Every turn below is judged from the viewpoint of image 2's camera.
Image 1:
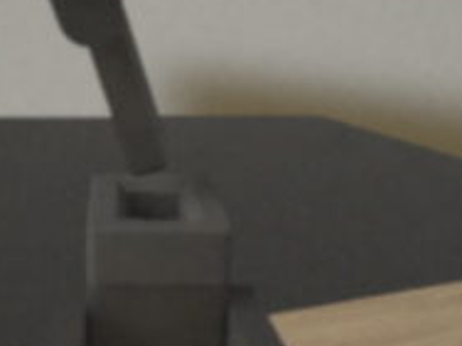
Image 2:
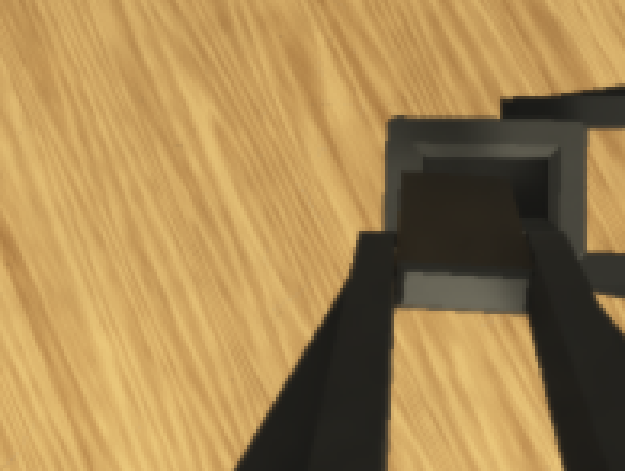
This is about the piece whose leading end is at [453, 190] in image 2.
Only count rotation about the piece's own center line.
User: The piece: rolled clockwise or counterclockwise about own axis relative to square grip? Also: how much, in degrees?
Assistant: Clockwise, 3.7 degrees

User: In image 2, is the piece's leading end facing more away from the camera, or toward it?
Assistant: Away
